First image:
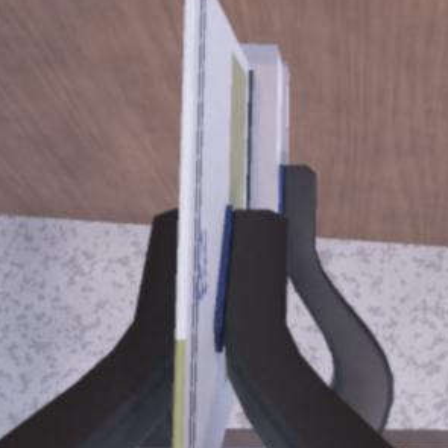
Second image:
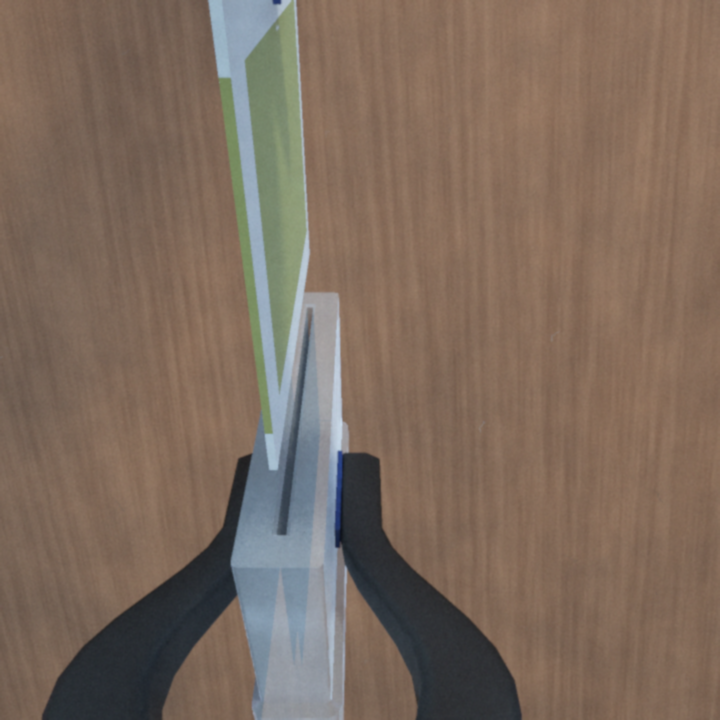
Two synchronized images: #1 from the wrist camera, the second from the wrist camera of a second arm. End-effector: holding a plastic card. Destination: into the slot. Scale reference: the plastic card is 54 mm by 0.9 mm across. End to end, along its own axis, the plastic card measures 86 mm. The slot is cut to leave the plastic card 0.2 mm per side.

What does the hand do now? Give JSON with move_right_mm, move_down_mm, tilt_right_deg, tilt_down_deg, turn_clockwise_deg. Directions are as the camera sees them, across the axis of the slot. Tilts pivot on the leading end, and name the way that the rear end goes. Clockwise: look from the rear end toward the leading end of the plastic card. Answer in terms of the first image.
{"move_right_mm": 0.0, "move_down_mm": -0.1, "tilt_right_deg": 0, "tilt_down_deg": 0, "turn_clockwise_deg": 0}
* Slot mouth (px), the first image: [246, 209]
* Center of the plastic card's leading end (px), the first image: [243, 213]
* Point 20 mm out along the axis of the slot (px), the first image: [239, 215]
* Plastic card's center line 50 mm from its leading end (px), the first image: [219, 235]
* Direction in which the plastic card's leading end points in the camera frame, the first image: [-0.03, 0.10, 0.99]
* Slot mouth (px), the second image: [298, 393]
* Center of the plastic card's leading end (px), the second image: [294, 336]
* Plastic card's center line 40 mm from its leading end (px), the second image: [271, 38]
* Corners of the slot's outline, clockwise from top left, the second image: [306, 308], [312, 308], [286, 526], [276, 526]
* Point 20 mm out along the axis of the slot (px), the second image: [290, 285]
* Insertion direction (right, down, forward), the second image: [0.00, 0.80, 0.60]
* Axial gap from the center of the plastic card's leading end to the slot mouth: 11.2 mm
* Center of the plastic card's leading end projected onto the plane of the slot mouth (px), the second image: [298, 393]
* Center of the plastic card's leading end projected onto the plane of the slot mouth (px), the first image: [246, 210]

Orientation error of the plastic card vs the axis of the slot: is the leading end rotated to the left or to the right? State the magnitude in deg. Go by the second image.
0°
